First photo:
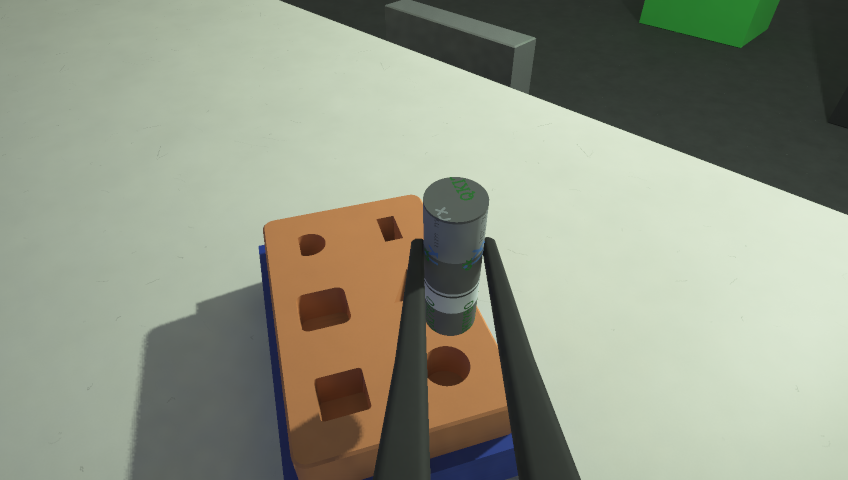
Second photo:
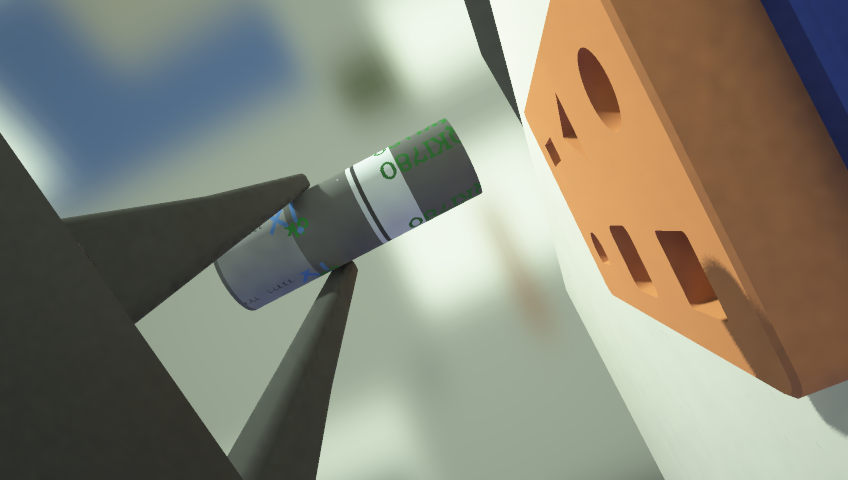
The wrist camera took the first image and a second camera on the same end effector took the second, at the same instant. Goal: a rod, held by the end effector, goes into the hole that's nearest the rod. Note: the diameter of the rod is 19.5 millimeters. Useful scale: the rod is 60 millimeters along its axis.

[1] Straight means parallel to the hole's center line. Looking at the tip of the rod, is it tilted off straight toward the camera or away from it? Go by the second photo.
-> Away

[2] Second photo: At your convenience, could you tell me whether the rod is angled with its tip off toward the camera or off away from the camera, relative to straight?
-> Away
